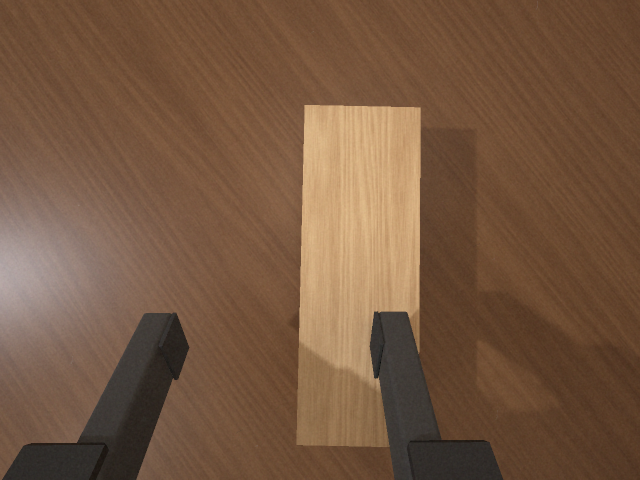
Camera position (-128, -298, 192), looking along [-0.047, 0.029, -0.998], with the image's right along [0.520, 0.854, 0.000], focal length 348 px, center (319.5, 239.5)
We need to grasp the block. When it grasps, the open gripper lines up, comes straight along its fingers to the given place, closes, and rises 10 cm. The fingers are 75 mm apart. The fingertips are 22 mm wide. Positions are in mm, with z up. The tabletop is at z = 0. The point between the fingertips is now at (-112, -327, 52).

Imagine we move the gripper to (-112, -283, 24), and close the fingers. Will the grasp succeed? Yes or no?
Yes
